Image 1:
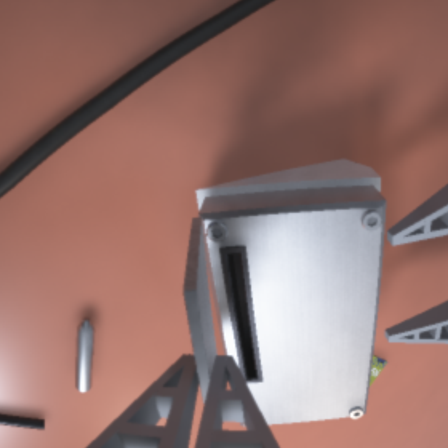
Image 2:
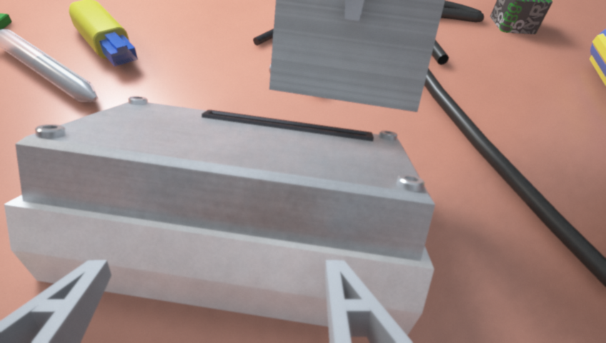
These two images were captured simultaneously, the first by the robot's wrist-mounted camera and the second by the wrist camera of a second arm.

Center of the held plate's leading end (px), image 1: [206, 299]
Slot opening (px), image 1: [243, 324]
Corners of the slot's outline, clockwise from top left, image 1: [227, 255], [239, 254], [256, 378], [247, 379]
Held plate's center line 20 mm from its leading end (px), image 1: [205, 341]
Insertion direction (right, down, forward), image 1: [-0.07, -0.50, 0.86]
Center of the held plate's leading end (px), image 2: [342, 100]
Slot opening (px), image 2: [288, 123]
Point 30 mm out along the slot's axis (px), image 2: [298, 34]
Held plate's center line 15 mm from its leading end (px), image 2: [348, 58]
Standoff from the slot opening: 0.9 cm
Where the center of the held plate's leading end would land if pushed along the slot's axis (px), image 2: [338, 124]
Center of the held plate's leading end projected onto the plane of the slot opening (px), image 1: [209, 283]
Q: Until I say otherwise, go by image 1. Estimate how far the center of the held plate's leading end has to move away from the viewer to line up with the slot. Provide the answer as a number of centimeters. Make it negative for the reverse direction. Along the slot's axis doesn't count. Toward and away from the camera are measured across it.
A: 1.5
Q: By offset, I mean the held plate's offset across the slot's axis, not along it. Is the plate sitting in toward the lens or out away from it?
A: in
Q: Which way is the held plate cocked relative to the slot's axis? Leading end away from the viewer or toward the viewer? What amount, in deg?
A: Away, 1°
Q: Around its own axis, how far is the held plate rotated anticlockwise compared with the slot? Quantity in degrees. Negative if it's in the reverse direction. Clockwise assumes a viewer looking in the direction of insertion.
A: -4
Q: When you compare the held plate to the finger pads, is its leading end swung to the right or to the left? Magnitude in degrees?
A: Left, 9°
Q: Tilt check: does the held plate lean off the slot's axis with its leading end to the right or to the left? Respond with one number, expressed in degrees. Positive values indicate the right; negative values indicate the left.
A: -6
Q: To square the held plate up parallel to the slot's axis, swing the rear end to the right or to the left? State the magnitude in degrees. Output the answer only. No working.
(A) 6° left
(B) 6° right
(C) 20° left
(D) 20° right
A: A
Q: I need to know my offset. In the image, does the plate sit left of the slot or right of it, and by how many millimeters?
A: Left of it, 13 mm
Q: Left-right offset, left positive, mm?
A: 13 mm
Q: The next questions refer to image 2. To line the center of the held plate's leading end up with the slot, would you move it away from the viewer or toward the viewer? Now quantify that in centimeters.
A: Toward, 0.9 cm
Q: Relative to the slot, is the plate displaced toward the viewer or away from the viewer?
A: Away from the viewer
